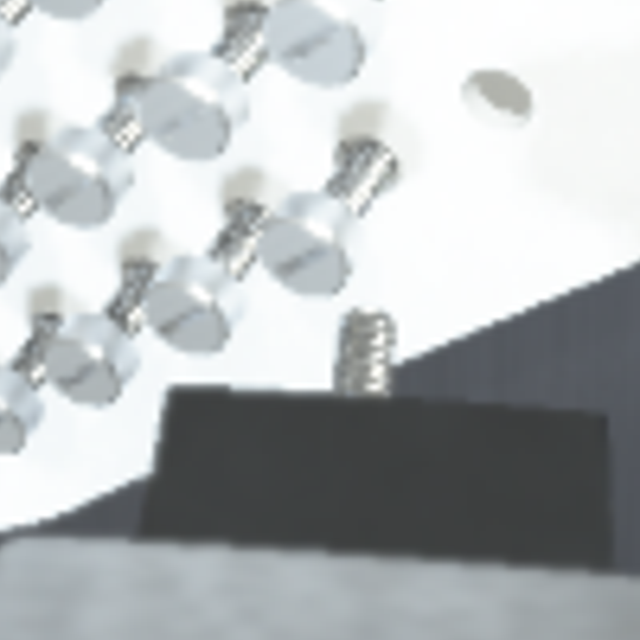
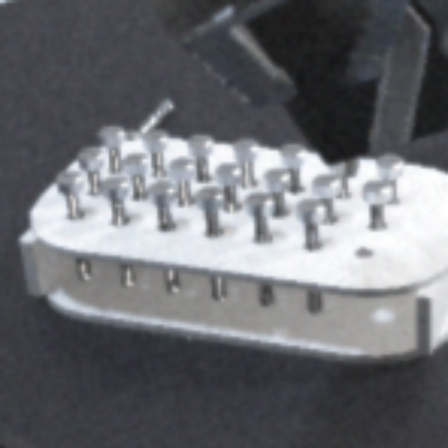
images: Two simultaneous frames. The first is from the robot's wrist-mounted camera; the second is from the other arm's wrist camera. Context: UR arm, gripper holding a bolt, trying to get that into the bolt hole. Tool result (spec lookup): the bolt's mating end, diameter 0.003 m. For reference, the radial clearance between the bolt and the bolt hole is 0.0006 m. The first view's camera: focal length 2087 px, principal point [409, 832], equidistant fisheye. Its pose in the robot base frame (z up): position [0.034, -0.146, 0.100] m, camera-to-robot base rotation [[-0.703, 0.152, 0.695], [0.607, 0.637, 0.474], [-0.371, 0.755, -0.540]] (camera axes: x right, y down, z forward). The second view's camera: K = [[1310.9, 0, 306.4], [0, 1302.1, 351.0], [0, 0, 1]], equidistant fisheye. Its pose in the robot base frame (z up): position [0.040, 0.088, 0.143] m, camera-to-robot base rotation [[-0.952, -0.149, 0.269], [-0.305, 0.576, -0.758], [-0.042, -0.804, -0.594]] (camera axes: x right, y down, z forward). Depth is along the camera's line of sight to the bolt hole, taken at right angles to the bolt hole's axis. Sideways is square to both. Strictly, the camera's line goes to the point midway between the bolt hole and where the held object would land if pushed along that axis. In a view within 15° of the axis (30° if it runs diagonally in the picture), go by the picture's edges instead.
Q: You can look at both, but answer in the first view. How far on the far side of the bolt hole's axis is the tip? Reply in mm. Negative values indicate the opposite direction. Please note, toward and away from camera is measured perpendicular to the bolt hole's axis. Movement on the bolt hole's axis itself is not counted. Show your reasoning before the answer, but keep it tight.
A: The first view: tip at [367, 323], bolt hole at [497, 100]
The second view: tip at [350, 174], bolt hole at [363, 252]
Let g be the gap along the axis, d the offset away from the first view's camera, and s the offset to the right in the first view
s ≈ 0.7 mm
In the first view it looks 12.9 mm out along the axis: 0.62 g + 0.78 d = 12.9
In the second view it looks 14.7 mm out along the axis: 0.85 g - 0.07 d - 0.53 s = 14.7
Solving: g = 17.9 mm, d = 2.3 mm
Final answer: 2.3

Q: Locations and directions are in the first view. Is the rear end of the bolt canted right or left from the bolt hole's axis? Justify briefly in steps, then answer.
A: Tip at [367, 323]
10 mm back along its center line: [354, 471]
If it were straight, that would be at [285, 452]
The difference has a component of 69.0 px right
At about 21.39 px/mm, that's 69.0 / 21.39 = 3.2 mm
Its rear end leans asin(3.2 / 10) = 19° that way, so its tip points left
Final answer: right

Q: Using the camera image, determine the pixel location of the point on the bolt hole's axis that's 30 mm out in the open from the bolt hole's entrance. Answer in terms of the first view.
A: [269, 447]

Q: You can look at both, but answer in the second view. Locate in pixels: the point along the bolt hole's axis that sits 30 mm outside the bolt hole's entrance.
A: [360, 113]

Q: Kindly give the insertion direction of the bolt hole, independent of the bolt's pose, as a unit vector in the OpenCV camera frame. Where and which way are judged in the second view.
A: [0.04, 0.80, 0.59]

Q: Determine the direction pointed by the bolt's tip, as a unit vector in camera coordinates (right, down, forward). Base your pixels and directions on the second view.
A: [-0.08, 0.58, 0.81]

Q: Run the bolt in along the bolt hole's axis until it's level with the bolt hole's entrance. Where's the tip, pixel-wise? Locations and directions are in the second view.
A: [353, 255]

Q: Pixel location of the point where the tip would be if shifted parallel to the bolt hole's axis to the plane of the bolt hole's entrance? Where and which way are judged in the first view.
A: [492, 131]

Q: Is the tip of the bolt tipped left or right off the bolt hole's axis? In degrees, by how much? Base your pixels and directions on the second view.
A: Can't tell exactly from this view: probably between 29 degrees left and 6 degrees right. I'd look again from closer, or from another side.

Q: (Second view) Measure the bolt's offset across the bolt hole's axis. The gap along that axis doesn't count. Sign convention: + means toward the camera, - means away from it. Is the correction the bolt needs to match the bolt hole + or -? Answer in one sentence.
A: The correction is -.

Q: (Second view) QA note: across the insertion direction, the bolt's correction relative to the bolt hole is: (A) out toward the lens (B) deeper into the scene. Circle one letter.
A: B

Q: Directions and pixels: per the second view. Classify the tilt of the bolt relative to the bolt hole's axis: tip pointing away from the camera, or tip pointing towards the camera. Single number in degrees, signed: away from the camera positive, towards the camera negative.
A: 18

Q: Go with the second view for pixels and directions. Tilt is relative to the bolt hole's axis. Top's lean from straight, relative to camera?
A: 18° toward the camera.
